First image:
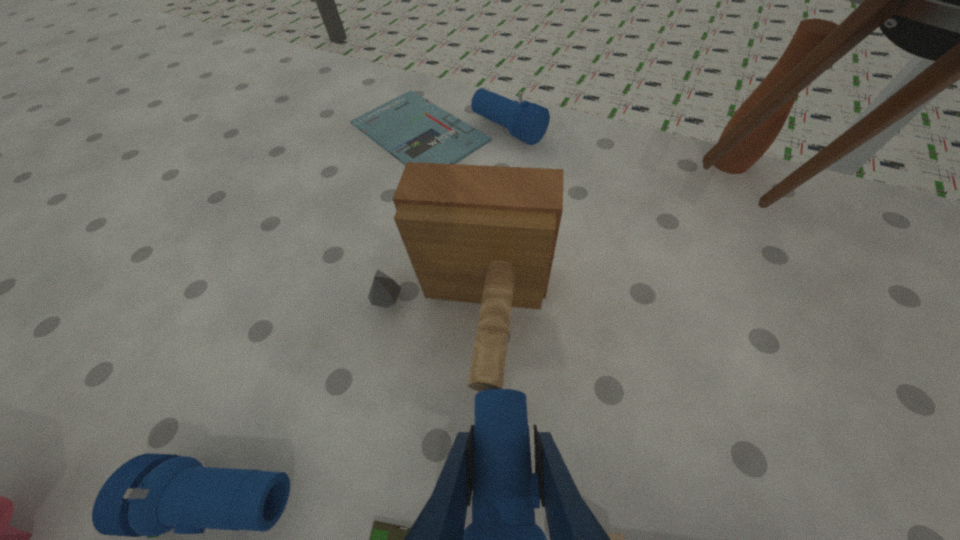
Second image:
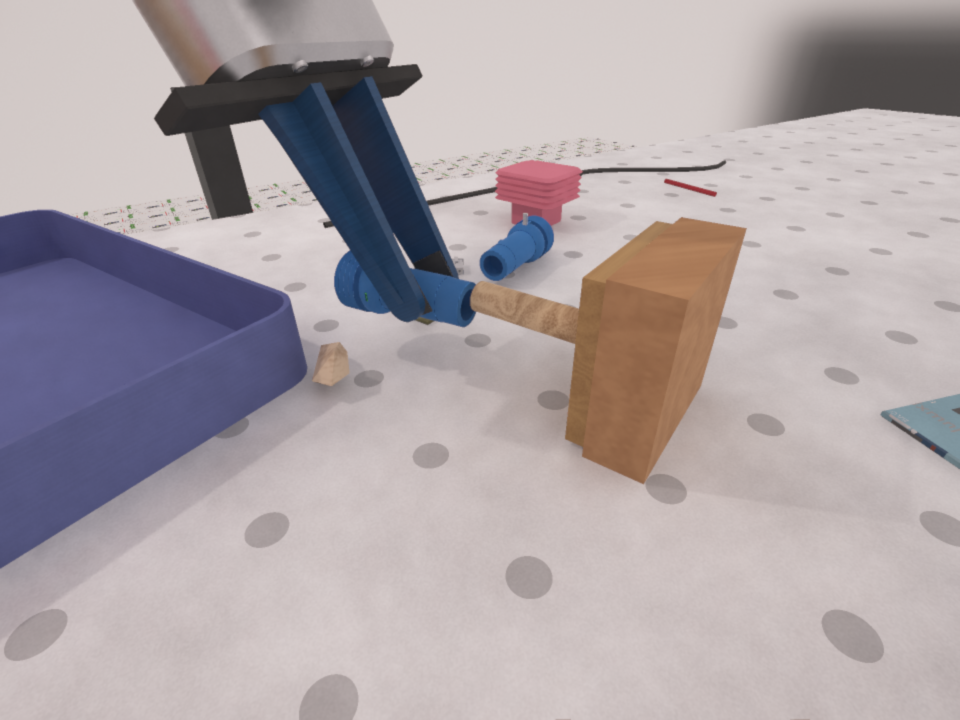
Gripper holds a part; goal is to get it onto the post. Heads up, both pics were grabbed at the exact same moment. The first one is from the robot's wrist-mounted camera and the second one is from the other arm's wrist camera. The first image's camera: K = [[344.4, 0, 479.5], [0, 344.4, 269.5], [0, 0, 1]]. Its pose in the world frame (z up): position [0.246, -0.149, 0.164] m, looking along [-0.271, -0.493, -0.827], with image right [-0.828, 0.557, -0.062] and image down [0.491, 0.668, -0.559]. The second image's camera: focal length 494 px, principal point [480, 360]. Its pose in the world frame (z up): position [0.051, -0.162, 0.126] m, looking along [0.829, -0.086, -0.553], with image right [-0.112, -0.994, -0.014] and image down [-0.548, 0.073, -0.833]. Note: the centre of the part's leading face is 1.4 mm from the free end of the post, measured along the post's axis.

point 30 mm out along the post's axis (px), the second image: [423, 278]
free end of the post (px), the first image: [485, 388]
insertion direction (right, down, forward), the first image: [0.15, -0.82, 0.55]
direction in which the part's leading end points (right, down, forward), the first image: [0.01, -0.83, 0.56]
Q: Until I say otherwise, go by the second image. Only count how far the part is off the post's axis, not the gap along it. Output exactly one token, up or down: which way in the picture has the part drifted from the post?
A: down
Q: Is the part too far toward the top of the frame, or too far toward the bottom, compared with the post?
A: Too far toward the bottom
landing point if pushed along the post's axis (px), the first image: [500, 391]
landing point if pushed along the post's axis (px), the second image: [471, 305]
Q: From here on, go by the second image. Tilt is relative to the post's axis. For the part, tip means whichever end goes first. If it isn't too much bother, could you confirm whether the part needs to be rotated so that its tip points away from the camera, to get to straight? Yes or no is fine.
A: No
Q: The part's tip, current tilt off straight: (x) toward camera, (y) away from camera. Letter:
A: y
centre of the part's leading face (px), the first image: [500, 395]
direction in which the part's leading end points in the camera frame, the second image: [0.88, 0.25, -0.40]
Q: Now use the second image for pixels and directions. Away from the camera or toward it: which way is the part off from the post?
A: toward
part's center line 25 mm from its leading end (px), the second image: [416, 292]
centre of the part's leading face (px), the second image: [468, 305]
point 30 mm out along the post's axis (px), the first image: [472, 485]
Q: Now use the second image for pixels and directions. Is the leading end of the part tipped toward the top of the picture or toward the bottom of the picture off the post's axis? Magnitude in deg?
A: 4.0 degrees up
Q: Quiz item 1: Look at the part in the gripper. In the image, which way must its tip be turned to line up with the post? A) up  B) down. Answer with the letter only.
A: B
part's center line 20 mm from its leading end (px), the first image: [501, 458]
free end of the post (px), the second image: [479, 296]
